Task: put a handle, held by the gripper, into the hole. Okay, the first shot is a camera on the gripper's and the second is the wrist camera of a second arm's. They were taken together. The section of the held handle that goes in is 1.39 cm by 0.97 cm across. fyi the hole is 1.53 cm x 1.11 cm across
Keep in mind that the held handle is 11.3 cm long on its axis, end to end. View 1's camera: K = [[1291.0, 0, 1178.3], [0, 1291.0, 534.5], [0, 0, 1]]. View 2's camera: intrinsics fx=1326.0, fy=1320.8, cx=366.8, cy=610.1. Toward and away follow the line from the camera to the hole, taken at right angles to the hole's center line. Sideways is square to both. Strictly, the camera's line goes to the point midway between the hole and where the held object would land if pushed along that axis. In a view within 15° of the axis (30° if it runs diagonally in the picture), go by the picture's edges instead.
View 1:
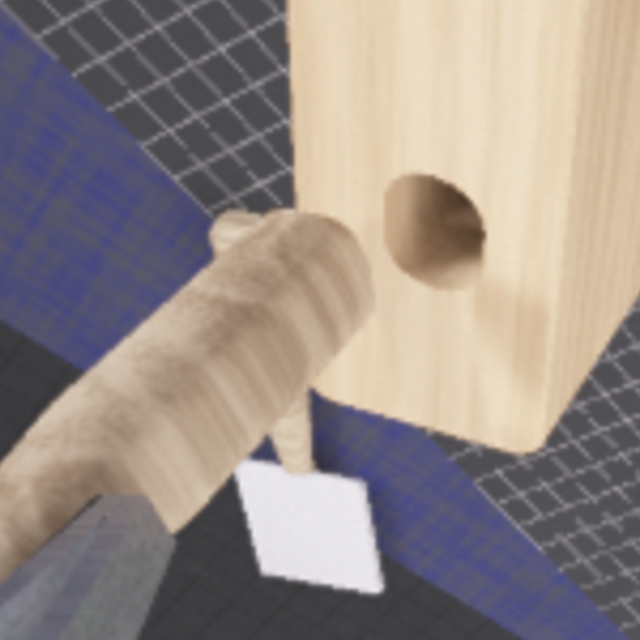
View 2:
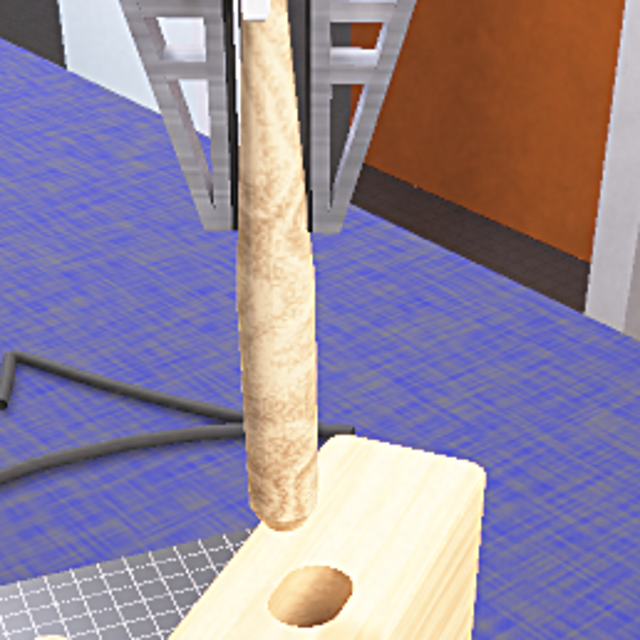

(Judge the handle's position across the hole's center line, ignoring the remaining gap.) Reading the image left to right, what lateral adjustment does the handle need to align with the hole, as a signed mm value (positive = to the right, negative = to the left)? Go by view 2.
+4 mm
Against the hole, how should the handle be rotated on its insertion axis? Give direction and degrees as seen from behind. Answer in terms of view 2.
Clockwise 22.0°
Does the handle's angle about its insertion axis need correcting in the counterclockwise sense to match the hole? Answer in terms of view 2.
No.
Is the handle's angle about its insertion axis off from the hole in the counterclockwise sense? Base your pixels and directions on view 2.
Yes.
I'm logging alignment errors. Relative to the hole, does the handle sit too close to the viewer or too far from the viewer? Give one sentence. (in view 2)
It sits too far from the viewer.
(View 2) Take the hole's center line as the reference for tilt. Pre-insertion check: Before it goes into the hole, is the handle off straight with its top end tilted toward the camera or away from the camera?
Its top end is tilted 1.6° toward the camera.
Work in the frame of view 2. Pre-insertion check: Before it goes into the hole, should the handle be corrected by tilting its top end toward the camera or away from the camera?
Its top end should be tilted 1.6° away from the camera.
